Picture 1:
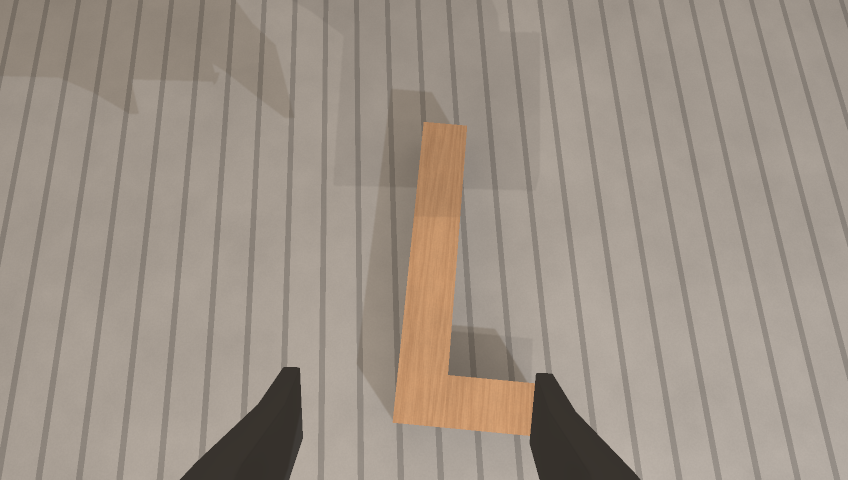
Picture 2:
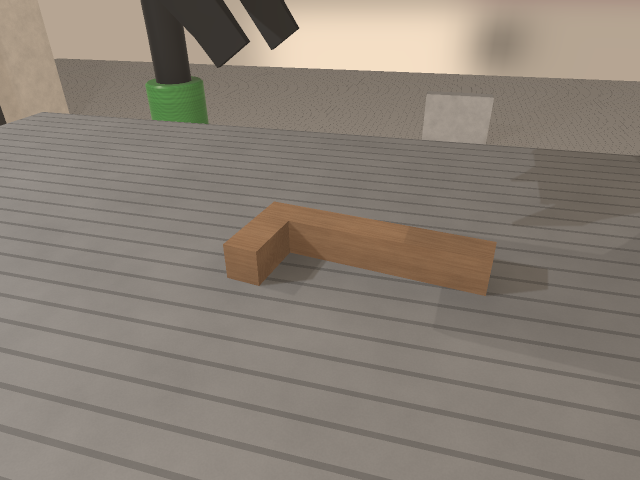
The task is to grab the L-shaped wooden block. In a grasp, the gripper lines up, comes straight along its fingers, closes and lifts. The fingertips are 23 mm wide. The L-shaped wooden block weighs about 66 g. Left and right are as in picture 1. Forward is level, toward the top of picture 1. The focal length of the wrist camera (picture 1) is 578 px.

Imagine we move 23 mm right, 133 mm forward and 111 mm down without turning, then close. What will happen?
It's held firmly, and lifts cleanly.

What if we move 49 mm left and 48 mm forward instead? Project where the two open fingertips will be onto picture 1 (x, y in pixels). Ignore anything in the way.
(148, 239) and (361, 244)

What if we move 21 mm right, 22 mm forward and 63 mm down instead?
(388, 352) and (550, 356)

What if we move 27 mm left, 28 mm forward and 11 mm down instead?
(226, 311) and (433, 317)

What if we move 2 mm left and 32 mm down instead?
(314, 407) and (508, 411)
